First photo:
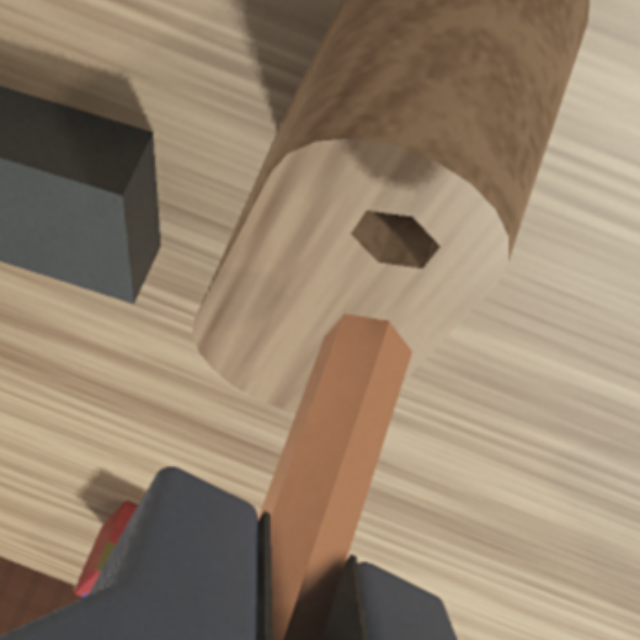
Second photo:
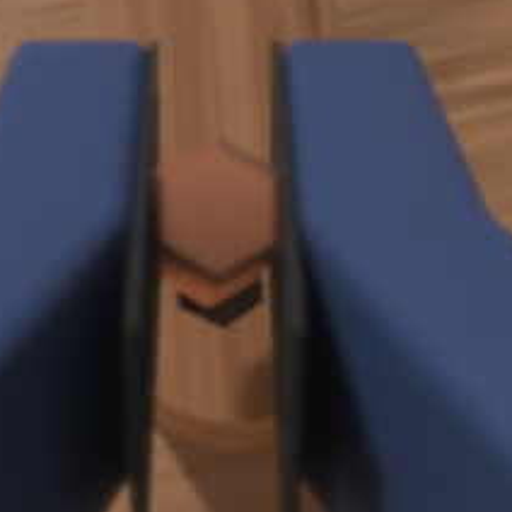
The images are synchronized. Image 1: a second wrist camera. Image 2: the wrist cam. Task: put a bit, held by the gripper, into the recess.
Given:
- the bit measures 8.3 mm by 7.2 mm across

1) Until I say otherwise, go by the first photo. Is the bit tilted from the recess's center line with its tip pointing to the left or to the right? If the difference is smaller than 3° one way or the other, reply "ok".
ok

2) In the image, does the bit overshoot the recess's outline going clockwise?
Yes.

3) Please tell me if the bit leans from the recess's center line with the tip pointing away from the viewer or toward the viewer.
away
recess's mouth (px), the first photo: (395, 240)
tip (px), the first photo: (369, 340)
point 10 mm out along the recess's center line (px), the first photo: (363, 325)
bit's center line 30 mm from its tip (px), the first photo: (274, 618)
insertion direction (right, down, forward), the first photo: [0.34, -0.85, 0.40]
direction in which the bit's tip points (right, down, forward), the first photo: [0.30, -0.80, 0.52]
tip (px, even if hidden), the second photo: (208, 257)
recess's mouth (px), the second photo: (219, 279)
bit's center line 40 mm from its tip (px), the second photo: (216, 221)
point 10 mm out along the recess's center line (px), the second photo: (220, 257)
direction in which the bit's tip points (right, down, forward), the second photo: [-0.02, 0.20, 0.98]
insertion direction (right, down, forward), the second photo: [0.00, 0.34, 0.94]
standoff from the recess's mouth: 11.3 mm
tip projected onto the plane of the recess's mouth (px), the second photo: (209, 282)
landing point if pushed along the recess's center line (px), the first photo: (405, 243)
